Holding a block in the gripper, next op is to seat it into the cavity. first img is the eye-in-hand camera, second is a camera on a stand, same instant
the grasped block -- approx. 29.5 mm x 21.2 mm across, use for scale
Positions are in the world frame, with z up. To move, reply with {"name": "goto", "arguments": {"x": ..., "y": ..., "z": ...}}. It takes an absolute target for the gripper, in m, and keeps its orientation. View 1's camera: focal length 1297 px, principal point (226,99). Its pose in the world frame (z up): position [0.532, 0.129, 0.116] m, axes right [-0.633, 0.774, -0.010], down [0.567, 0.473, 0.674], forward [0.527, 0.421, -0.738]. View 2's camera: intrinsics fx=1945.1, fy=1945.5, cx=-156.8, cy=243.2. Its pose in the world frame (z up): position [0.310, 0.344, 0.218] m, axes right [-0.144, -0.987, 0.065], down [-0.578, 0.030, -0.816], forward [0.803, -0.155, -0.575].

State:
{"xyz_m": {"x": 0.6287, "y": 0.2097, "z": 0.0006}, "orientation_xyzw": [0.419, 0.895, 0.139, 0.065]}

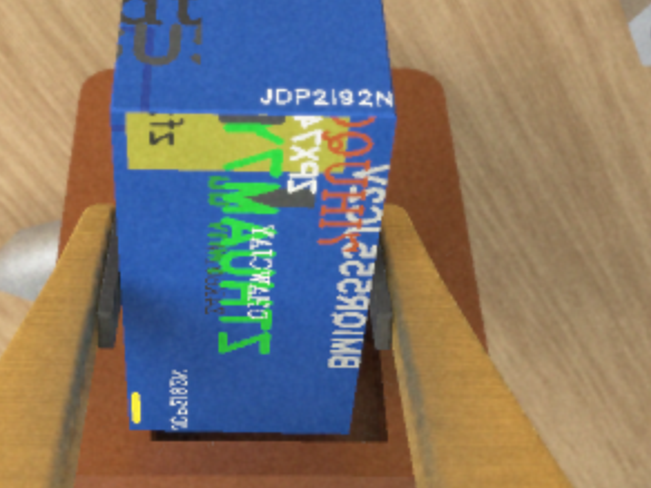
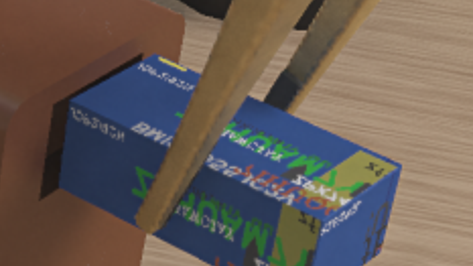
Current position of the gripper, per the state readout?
{"x": 0.6287, "y": 0.2097, "z": 0.0006}
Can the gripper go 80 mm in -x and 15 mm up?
{"name": "goto", "arguments": {"x": 0.5487, "y": 0.2097, "z": 0.0156}}
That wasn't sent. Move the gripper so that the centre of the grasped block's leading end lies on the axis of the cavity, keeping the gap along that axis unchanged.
{"name": "goto", "arguments": {"x": 0.6261, "y": 0.2128, "z": 0.0002}}
